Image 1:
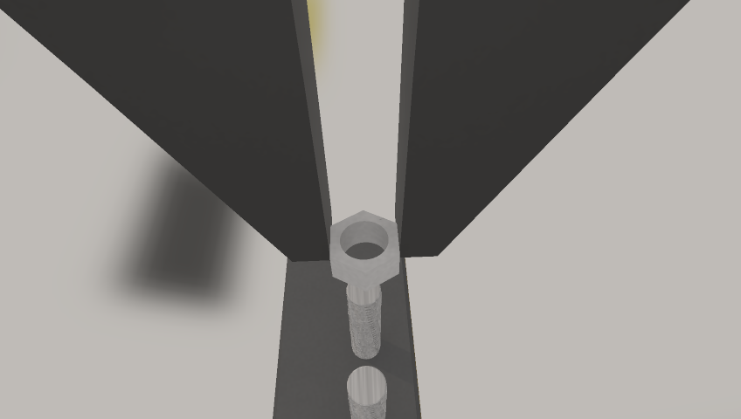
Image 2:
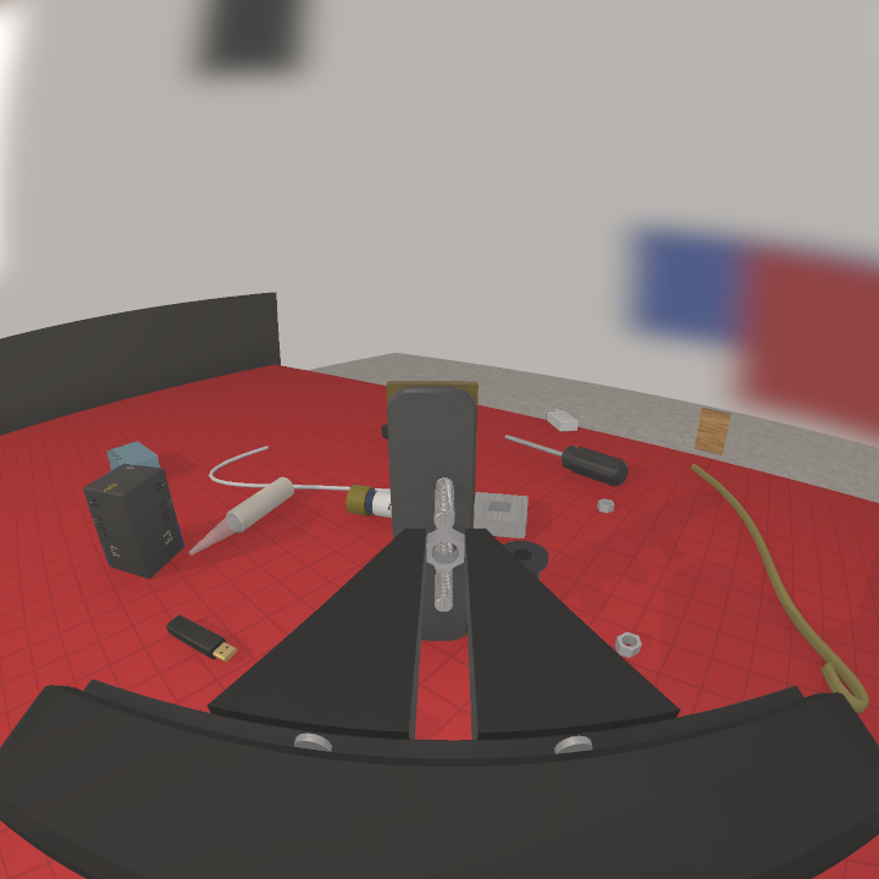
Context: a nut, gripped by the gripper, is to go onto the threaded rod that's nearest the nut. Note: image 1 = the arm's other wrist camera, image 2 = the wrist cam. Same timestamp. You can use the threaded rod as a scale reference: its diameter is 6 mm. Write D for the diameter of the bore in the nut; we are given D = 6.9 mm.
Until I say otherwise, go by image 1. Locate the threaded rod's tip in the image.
[363, 289]

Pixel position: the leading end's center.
[365, 260]

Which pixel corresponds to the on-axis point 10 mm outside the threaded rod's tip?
[362, 256]

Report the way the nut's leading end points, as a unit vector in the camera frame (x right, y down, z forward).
[0.02, 0.66, 0.75]

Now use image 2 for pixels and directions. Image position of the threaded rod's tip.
[444, 521]

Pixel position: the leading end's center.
[445, 543]

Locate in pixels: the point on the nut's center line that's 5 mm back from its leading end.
[445, 553]

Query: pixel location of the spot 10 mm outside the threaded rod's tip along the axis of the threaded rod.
[444, 540]

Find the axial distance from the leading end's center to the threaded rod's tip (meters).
0.0099

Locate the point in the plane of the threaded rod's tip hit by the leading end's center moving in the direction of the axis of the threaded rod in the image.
[445, 523]

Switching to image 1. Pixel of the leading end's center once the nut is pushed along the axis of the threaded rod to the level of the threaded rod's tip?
[366, 293]

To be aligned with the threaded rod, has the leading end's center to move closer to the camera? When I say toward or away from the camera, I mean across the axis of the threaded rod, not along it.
No

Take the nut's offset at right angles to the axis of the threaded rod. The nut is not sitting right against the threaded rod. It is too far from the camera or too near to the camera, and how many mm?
Too near to the camera, by 0.7 mm.
